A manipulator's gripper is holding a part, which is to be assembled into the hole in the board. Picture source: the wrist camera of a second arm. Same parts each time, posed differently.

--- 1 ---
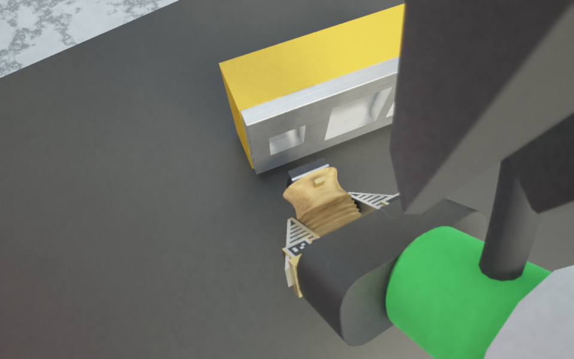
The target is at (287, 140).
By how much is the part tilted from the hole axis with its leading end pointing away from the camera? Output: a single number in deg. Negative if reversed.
1
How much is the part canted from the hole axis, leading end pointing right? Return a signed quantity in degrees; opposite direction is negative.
-3
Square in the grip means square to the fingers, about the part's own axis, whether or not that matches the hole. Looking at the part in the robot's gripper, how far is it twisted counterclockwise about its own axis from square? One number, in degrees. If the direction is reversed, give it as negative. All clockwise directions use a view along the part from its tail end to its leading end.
11
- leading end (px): (303, 172)

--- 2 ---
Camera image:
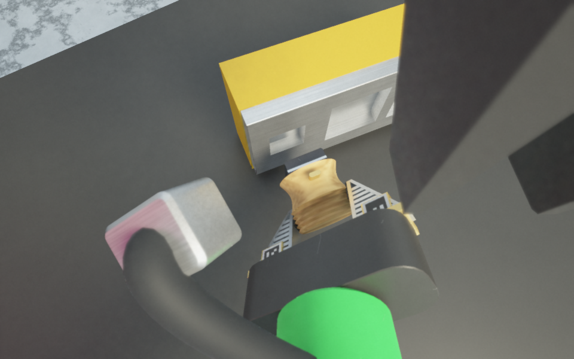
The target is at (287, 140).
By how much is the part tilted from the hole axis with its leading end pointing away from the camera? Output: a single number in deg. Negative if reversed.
-2
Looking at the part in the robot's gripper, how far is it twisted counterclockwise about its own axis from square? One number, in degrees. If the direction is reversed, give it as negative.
-28
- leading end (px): (302, 161)

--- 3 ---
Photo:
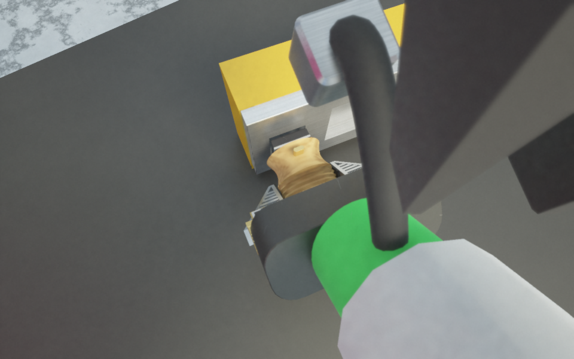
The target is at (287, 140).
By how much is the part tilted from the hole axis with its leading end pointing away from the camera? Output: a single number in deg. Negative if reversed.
0
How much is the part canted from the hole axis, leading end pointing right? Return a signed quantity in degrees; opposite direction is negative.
0
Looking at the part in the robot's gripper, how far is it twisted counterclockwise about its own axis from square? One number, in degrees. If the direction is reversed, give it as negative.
0
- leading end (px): (288, 142)

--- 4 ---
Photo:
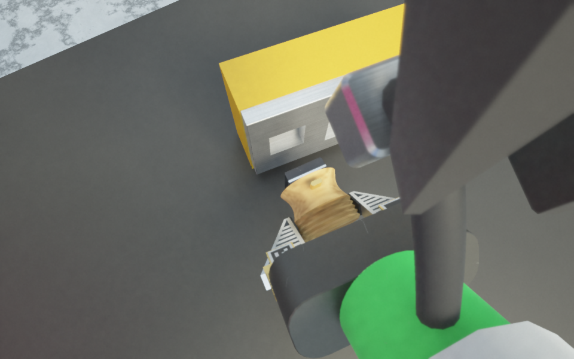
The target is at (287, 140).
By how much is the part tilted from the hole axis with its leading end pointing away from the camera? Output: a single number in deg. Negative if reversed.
-1
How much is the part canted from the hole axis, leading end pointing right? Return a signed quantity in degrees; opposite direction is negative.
-3
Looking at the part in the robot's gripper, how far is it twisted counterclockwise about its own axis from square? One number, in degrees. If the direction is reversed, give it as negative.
0
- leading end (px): (301, 172)

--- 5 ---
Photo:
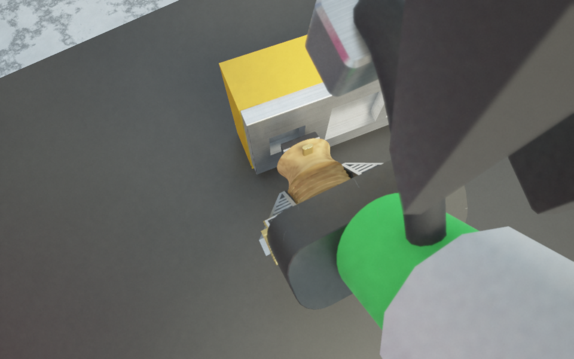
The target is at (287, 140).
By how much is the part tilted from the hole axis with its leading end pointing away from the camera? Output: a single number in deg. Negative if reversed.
13
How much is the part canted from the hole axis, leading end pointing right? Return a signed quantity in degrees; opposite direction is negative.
-3
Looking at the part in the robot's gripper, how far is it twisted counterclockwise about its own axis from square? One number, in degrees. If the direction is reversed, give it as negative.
-1
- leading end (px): (298, 149)

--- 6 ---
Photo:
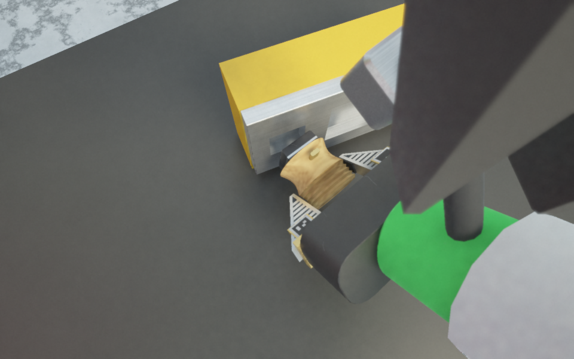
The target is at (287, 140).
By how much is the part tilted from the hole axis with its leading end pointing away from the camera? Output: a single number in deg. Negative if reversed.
-8
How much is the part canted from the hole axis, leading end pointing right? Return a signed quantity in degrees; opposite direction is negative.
-16
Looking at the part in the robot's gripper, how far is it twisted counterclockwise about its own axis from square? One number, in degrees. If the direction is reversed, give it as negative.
-5
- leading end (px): (293, 148)

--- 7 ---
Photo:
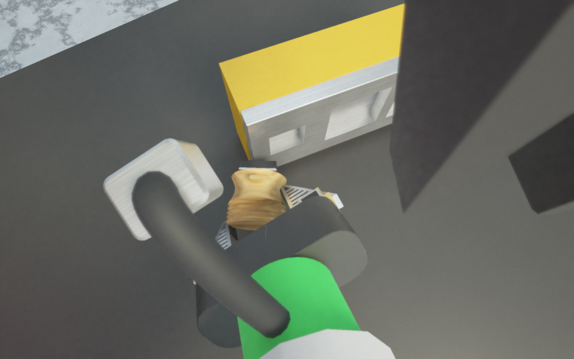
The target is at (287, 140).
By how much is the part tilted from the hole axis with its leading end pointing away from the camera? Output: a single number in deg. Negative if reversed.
6
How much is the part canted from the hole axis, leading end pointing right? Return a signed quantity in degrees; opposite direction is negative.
25
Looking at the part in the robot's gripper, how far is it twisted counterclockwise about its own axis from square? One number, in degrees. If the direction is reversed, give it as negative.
-15
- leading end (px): (260, 168)

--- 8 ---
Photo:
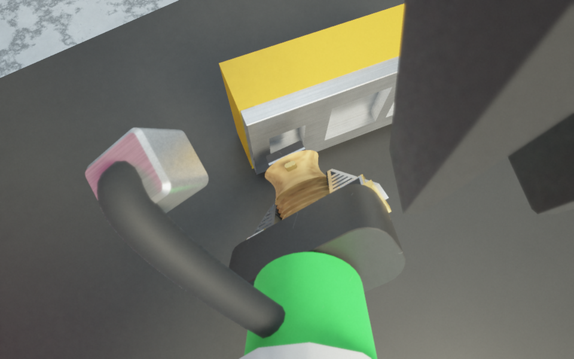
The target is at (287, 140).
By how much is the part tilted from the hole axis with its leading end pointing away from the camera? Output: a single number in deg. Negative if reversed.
2
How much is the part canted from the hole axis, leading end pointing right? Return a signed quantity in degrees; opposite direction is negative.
1
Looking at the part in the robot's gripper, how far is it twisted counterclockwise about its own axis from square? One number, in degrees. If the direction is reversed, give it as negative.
-18
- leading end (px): (286, 155)
